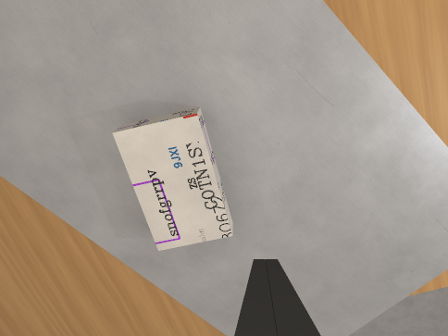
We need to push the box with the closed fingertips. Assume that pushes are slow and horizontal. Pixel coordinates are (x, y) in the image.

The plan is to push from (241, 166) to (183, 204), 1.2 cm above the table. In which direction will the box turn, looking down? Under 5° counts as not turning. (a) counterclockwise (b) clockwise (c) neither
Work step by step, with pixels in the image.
In the image, it goes mostly left.
The center of mass is at (178, 182).
The push's line passes below the center of mass.
Pushing left, below the center of mass, turns it clockwise.
Answer: b
